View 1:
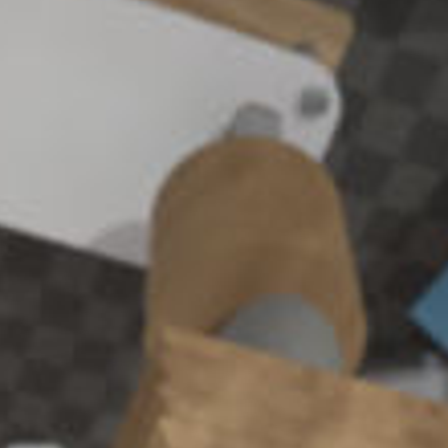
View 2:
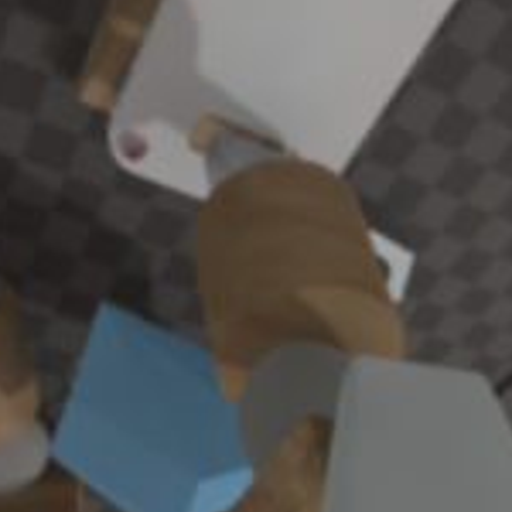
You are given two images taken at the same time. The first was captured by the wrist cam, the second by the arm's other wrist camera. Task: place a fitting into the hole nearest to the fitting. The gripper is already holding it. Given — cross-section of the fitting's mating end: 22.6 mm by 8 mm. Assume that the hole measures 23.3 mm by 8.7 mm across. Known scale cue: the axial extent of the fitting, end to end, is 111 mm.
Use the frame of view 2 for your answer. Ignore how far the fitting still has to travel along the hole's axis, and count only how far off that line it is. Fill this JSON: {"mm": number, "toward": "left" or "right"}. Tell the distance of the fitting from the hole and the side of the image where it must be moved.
{"mm": 2.1, "toward": "left"}

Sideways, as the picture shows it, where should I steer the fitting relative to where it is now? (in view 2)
Further left

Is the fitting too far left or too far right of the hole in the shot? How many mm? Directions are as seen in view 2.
Right, 2.1 mm
